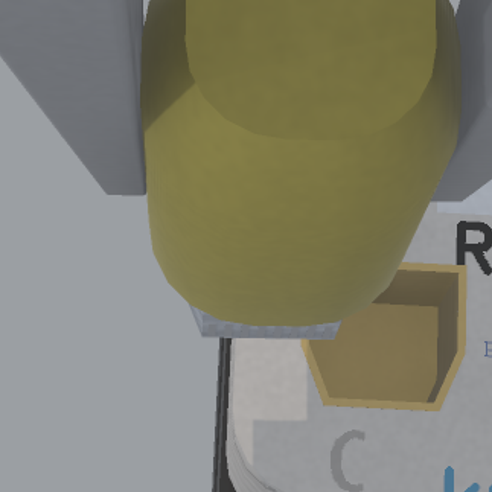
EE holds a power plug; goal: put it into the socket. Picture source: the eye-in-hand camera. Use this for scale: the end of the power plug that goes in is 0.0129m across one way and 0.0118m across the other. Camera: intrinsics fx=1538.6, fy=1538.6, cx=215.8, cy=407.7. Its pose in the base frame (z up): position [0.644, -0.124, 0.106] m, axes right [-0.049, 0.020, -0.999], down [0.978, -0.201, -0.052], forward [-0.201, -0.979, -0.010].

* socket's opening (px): (383,334)
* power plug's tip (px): (268,257)
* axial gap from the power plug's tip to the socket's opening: 31 mm
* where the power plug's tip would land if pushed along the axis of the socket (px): (249,360)
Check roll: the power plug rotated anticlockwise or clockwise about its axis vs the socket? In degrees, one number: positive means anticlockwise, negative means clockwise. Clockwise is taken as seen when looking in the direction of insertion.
+2.0
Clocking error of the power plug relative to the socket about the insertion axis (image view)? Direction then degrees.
CCW 2.0 deg
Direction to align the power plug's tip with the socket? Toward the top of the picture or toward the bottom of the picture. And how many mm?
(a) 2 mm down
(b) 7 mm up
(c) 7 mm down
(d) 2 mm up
d
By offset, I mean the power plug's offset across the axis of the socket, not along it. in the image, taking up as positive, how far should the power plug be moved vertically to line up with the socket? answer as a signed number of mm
+2 mm
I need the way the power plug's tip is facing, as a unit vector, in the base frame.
[0.00, -1.00, 0.00]
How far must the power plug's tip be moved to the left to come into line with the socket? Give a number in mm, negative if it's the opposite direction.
-12
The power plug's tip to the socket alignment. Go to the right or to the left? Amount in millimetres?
right, 12 mm
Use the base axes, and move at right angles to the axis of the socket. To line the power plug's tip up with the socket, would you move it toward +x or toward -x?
-x
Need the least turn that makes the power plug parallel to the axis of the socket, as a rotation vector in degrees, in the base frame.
[0, 0, 0]
